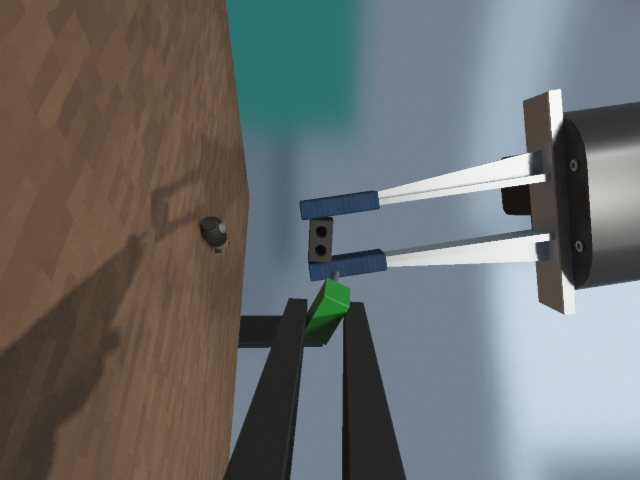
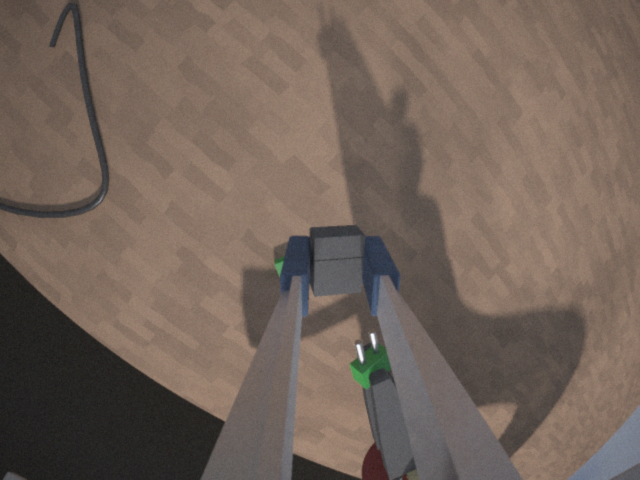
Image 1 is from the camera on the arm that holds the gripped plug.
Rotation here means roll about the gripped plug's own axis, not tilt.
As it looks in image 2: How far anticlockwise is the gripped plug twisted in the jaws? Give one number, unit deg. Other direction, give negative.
23.4

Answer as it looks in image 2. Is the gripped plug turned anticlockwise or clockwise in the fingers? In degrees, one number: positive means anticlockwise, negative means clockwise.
23.4
